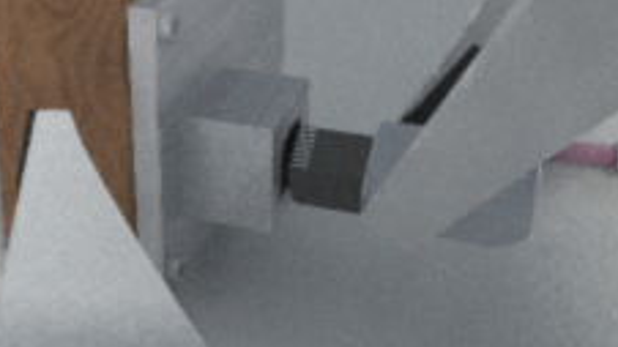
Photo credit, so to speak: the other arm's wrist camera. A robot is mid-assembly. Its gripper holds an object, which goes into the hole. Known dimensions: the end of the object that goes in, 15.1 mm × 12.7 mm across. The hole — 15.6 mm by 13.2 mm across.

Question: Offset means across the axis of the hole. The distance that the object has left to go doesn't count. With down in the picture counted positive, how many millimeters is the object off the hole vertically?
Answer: 1.0 mm
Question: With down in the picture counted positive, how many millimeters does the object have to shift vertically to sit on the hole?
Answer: -1.0 mm
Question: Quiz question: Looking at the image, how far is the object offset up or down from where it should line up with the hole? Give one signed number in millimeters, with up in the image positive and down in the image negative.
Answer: -1.0 mm
